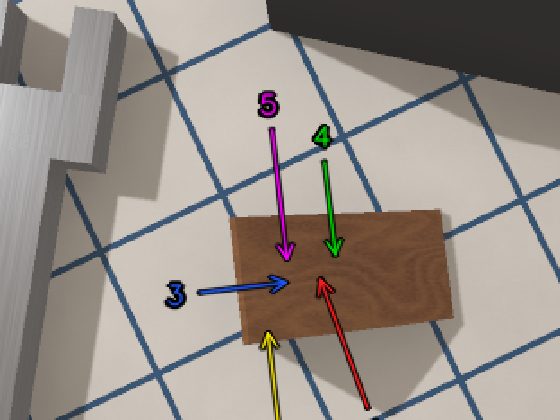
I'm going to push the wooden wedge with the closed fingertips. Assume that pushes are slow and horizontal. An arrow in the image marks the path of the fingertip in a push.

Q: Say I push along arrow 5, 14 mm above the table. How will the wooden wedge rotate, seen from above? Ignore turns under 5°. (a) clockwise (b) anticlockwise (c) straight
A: b
